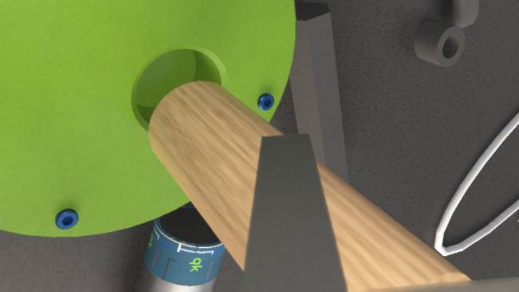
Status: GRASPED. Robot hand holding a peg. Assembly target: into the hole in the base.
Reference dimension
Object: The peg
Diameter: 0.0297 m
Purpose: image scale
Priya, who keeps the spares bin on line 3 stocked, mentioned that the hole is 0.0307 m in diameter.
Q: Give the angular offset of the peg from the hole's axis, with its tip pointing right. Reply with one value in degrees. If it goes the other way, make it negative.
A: 0

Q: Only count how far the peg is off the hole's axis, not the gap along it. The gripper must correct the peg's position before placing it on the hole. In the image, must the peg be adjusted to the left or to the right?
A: To the right

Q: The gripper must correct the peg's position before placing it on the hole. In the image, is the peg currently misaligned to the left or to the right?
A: To the left

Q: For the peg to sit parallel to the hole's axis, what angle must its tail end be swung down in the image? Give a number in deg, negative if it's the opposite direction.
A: 0

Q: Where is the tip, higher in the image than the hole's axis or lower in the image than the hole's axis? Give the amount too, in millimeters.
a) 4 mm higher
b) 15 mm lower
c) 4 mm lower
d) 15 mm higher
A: c

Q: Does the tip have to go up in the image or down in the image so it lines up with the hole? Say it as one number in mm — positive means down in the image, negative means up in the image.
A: -4
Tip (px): (195,124)
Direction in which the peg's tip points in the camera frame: [-0.58, -0.31, 0.75]
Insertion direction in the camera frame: [-0.58, -0.31, 0.75]
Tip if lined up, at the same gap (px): (201,110)
